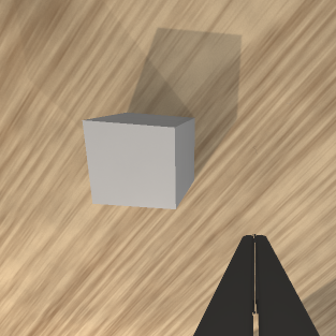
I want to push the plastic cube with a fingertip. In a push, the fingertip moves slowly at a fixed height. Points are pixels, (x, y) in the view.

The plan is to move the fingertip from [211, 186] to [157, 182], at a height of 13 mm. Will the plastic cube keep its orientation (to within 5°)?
No

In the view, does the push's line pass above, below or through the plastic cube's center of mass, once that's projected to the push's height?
Below it

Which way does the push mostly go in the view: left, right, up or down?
left
